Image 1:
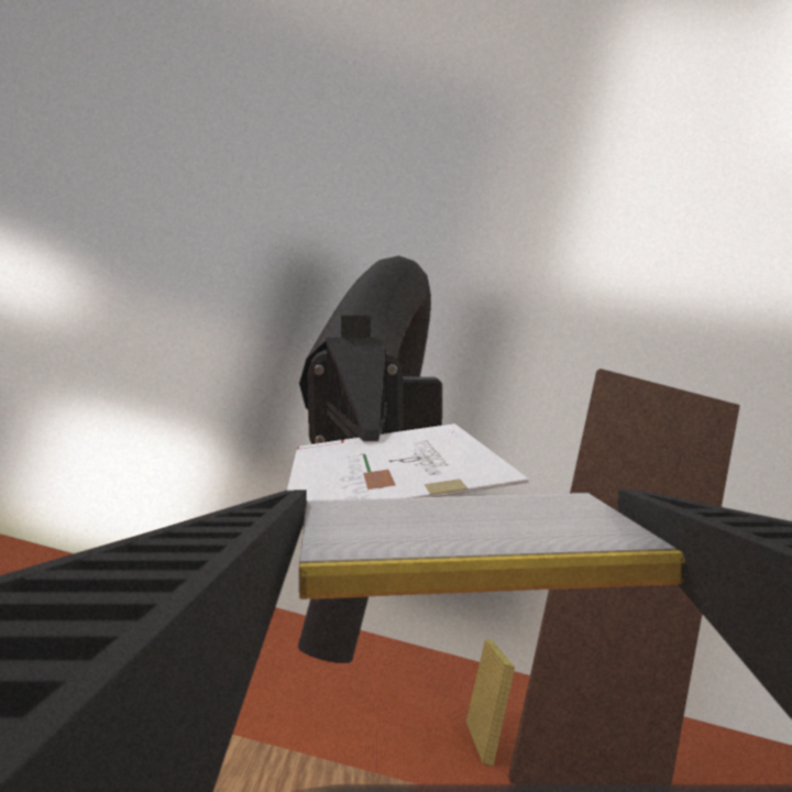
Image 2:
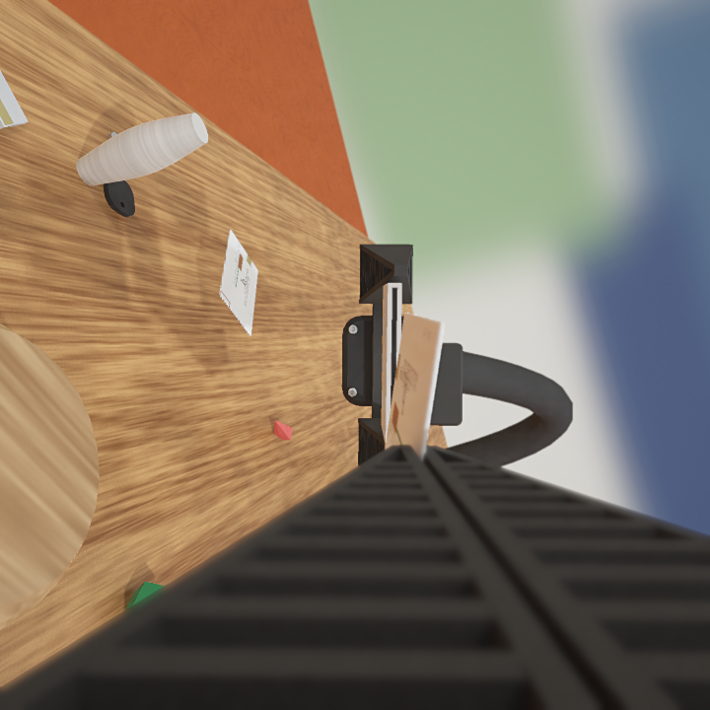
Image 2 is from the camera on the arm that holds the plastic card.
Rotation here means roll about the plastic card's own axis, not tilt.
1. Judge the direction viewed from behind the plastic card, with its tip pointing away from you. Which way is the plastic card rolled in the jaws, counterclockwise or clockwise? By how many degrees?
7 degrees clockwise
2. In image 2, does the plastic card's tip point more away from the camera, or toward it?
away
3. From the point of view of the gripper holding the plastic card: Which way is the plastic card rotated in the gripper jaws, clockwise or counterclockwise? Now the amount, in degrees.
7 degrees clockwise
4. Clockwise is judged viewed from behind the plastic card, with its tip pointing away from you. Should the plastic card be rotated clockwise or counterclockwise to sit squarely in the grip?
counterclockwise
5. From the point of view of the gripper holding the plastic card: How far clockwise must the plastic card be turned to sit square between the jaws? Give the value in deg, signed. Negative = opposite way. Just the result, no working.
-7
